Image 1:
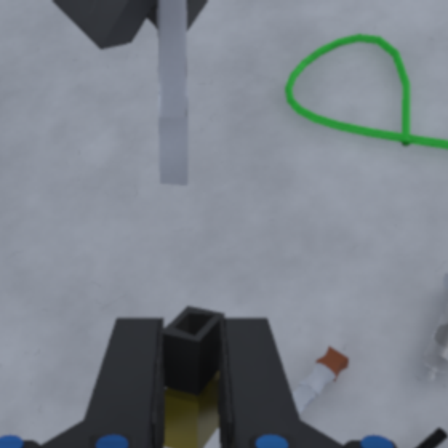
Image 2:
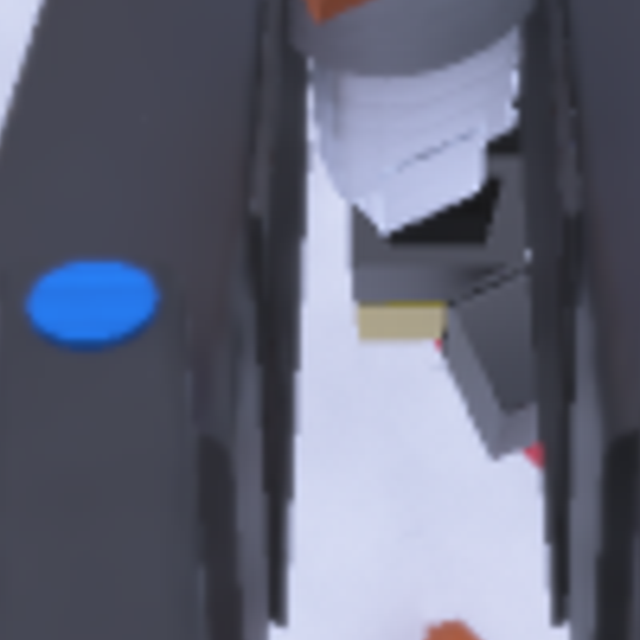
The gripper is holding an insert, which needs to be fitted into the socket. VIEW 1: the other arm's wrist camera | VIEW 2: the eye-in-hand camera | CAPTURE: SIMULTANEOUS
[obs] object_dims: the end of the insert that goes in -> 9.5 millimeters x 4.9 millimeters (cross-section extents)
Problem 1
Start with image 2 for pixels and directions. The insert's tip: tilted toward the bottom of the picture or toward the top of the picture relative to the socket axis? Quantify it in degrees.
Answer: 0°
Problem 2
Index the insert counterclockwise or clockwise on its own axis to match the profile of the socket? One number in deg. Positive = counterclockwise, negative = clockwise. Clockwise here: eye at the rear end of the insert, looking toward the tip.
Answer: -25
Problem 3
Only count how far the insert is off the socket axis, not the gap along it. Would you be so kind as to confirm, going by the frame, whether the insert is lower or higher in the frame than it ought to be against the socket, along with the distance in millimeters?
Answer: Lower, 5 mm
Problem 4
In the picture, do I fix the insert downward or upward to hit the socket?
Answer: Fix it upward in the picture.
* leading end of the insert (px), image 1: (174, 178)
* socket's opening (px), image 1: (193, 322)
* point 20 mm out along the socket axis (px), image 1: (193, 225)
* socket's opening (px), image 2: (437, 211)
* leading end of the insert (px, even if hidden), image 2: (416, 179)
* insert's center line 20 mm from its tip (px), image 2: (415, 90)
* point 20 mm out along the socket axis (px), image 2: (438, 140)
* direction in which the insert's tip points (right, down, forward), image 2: [0.01, 0.32, 0.95]
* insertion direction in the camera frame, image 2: [0.01, 0.32, 0.95]
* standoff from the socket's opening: 28 mm
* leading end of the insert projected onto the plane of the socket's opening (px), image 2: (416, 274)
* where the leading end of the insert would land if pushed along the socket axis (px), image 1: (175, 314)
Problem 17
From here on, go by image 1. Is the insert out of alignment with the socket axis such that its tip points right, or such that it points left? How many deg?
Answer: 0°
